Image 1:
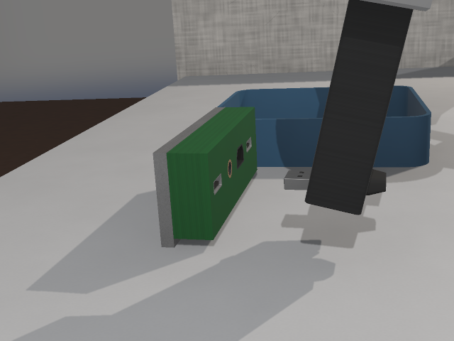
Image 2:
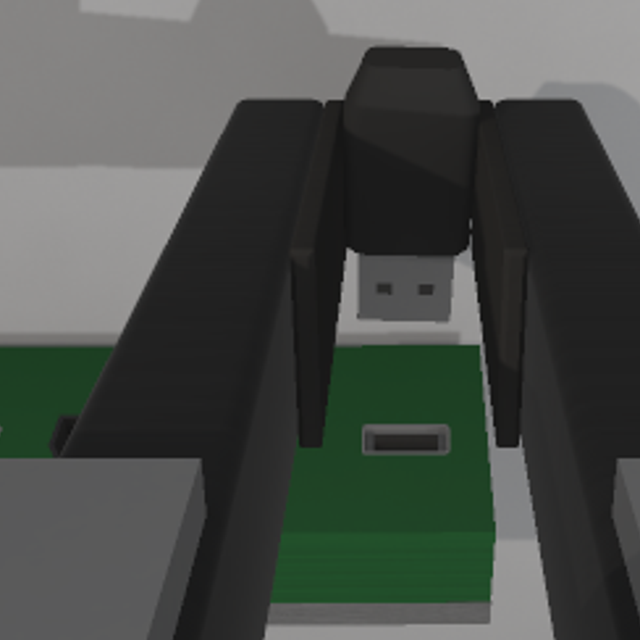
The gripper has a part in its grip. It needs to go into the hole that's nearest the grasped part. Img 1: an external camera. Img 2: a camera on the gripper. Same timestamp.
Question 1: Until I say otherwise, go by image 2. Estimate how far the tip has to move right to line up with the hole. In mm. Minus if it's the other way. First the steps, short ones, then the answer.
Tip at (403, 310), hole at (405, 439)
Gap along the axis ≈ 27.7 mm
Pushed straight in, it lands at (404, 451)
Its miss has a component of 1.5 px left
Scale that way ≈ 6.78 px/mm
Offset = 1.5 / 6.78 = 0.2 mm
Final answer: 0.2
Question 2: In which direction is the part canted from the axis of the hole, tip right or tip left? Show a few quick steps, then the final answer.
Tip at (403, 310)
30 mm back along its center line: (411, 115)
If it were straight, that would be at (402, 115)
The difference has a component of 8.7 px right
At about 8.74 px/mm, that's 8.7 / 8.74 = 1.0 mm
Its rear end leans asin(1.0 / 30) = 2° that way, so its tip points left
Final answer: left
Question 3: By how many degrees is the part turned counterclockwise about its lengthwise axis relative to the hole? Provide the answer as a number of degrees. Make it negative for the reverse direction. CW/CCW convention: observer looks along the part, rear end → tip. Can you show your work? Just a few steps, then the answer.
Across its tip, its midline runs from (357, 309) to (449, 311)
Matched to the hole, that would run from (357, 309) to (449, 311)
So it's rolled about 0°
Final answer: 0
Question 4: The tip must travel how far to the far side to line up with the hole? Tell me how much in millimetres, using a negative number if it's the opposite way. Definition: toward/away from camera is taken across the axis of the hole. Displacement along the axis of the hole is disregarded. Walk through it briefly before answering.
Image 2: tip at (403, 310), hole at (405, 439)
Image 1: tip at (286, 179), hole at (217, 183)
Let g be the gap along the axis, d the offset away from image 2's camera, and s the offset to the right in image 2
s ≈ -0.2 mm
In image 2 it looks 16.1 mm out along the axis: 0.64 g + 0.77 d = 16.1
In image 1 it looks 26.7 mm out along the axis: 0.97 g + 0.07 d - 0.23 s = 26.7
Solving: g = 27.6 mm, d = -2.1 mm
Final answer: 2.1
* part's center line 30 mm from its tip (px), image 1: (365, 181)
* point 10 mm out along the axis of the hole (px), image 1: (242, 184)
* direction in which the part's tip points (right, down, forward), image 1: [-0.97, -0.02, 0.26]
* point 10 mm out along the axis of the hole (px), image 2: (405, 392)
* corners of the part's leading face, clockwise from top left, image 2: (358, 297), (448, 299), (450, 323), (357, 321)
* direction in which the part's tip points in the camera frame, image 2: [-0.03, 0.83, 0.55]
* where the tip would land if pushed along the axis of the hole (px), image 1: (217, 178)
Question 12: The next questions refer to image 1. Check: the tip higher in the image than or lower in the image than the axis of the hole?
higher
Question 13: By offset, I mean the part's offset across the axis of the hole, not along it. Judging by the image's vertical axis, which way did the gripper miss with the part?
Up
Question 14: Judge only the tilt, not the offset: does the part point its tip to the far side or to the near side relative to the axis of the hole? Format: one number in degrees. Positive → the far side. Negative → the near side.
2
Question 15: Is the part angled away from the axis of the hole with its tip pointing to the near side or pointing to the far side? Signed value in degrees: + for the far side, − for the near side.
2
